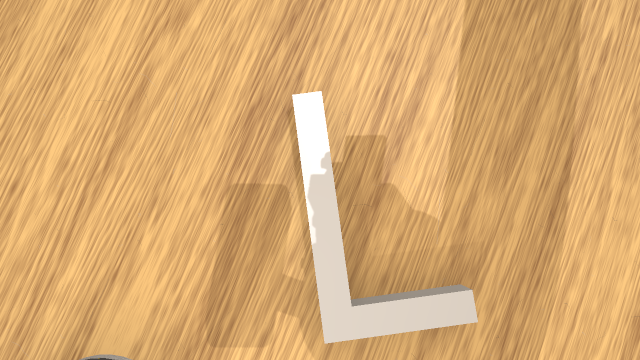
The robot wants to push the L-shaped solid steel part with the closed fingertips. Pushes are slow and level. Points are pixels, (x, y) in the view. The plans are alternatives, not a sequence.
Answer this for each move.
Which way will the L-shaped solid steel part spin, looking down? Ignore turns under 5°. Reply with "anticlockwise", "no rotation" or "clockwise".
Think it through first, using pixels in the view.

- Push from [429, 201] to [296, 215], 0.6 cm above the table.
Center of mass: [350, 243]
Looking along the push, its line passes 1.7 cm right of the center of mass.
Pushing on the right turns it counterclockwise.
Answer: anticlockwise

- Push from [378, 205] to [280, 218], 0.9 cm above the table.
Center of mass: [350, 243]
Looking along the push, its line passes 1.7 cm right of the center of mass.
Pushing on the right turns it counterclockwise.
Answer: anticlockwise
